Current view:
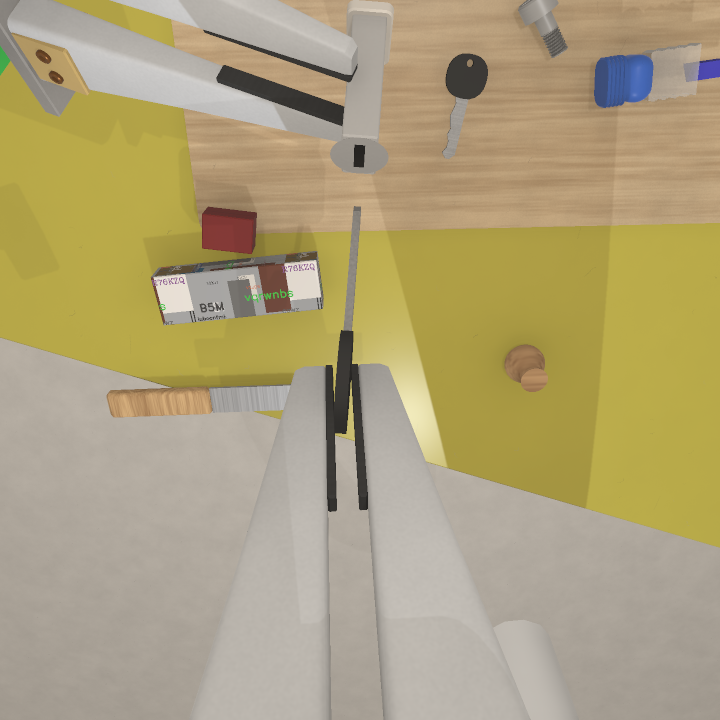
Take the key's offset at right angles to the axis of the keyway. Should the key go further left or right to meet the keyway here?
left
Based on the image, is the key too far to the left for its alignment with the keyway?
No
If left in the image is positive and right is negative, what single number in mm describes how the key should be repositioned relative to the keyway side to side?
+0.6 mm
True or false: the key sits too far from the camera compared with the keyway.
True
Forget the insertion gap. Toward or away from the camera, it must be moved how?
Toward the camera
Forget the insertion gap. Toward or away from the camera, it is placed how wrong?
Too far away from the camera
